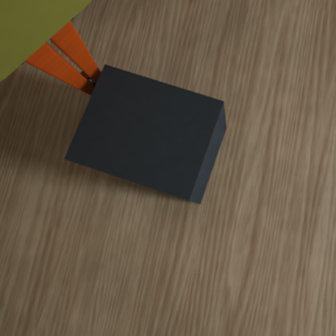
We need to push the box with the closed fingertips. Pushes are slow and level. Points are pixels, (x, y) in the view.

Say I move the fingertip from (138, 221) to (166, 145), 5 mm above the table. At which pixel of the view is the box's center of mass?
(157, 141)

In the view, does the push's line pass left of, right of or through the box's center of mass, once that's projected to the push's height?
Through it

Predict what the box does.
It slides along with almost no turn.
